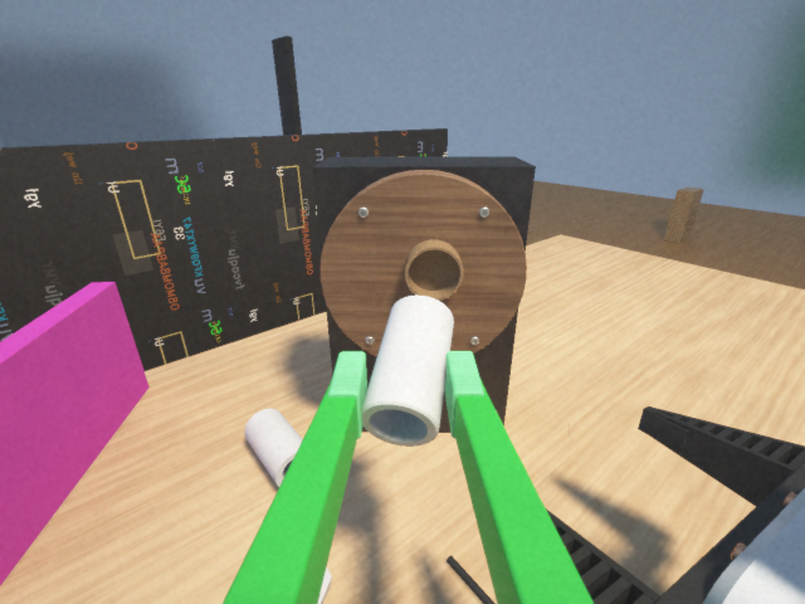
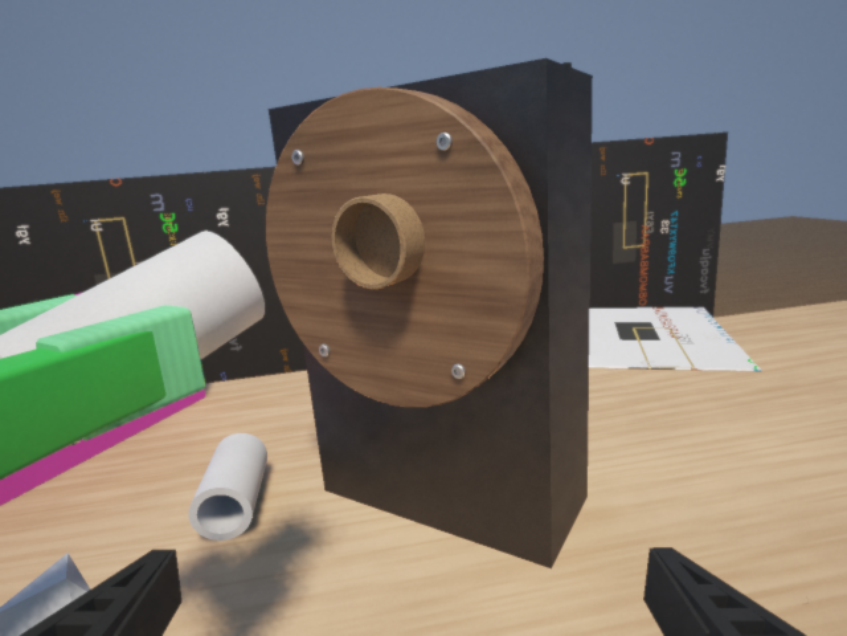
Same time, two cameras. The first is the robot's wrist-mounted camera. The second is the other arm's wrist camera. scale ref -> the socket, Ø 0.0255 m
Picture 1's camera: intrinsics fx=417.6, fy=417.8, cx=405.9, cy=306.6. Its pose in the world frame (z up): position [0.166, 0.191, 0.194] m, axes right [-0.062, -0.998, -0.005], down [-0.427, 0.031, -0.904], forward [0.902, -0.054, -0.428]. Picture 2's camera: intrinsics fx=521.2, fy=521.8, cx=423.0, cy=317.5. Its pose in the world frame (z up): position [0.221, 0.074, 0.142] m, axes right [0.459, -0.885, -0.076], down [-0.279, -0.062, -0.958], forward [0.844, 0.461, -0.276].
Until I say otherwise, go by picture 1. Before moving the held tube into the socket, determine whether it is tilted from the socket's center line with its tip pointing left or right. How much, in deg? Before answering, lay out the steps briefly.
Tip at [421, 319]
30 mm back along its center line: [408, 381]
If it were straight, that would be at [423, 361]
The difference has a component of 17.4 px left
At about 3.02 px/mm, that's 17.4 / 3.02 = 5.8 mm
Its rear end leans asin(5.8 / 30) = 11° that way, so its tip points right
So: Right, 11°
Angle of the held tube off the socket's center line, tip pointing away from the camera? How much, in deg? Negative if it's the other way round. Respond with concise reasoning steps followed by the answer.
Tip at [421, 319]
30 mm back along its center line: [408, 381]
If it were straight, that would be at [423, 361]
The difference has a component of 22.0 px away from the camera
At about 2.54 px/mm, that's 22.0 / 2.54 = 8.7 mm
Its rear end leans asin(8.7 / 30) = 17° that way, so its tip points toward the camera
So: -17
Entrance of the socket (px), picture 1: [434, 274]
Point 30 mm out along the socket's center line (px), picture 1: [437, 300]
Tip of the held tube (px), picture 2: [230, 277]
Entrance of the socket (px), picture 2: [366, 244]
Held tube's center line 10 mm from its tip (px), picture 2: [195, 298]
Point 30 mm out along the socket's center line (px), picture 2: [296, 262]
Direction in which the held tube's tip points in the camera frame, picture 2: [0.61, -0.53, 0.58]
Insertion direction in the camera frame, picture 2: [0.53, -0.27, 0.81]
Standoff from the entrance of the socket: 46.0 mm
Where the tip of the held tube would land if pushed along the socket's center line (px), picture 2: [349, 246]
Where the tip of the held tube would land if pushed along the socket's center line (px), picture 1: [420, 276]
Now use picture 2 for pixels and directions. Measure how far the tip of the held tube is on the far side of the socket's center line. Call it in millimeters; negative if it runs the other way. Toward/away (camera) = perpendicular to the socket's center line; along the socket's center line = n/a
6.8
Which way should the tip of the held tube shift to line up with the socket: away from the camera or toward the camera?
Toward
